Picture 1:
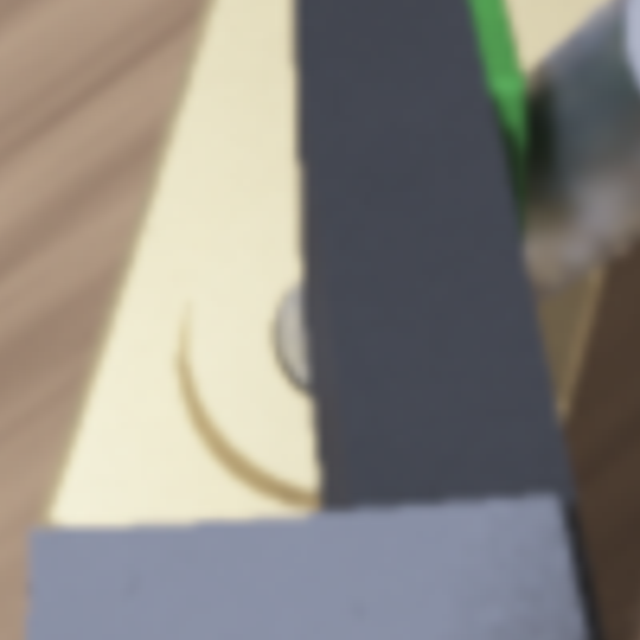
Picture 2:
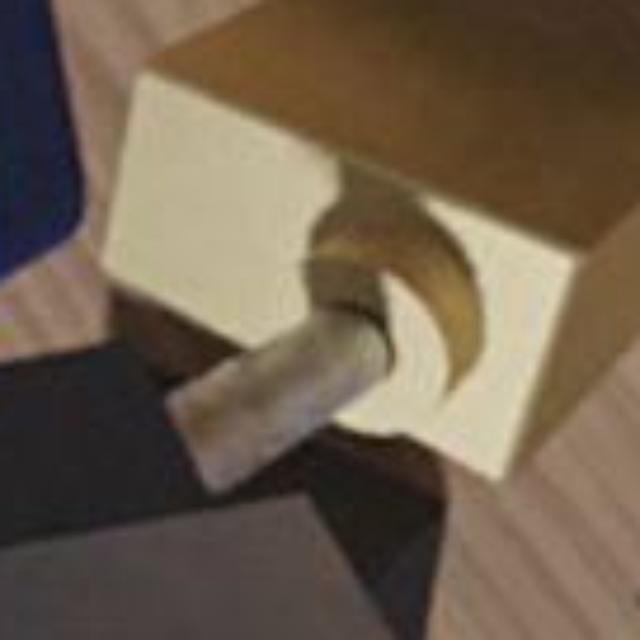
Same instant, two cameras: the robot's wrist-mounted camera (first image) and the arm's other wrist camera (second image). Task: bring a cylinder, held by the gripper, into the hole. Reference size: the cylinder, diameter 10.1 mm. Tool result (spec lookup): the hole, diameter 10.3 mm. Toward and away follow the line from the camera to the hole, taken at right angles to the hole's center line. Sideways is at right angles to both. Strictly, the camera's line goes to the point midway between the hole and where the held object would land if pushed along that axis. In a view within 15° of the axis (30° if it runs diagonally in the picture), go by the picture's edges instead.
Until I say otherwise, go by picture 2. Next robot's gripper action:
Tilt the cylinder's back end 4.3° toward the bottom of the picture and 4.7° further from the camera, pivoting on its tip. Then slide it straight in.
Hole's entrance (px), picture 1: (351, 334)
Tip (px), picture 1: (354, 329)
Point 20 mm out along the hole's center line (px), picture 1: (388, 279)
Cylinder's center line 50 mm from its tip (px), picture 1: (577, 161)
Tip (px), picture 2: (345, 350)
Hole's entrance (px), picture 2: (352, 344)
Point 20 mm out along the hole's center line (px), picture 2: (264, 418)
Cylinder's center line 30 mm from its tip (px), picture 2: (204, 437)
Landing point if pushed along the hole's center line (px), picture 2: (352, 344)
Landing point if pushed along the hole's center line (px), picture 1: (351, 334)
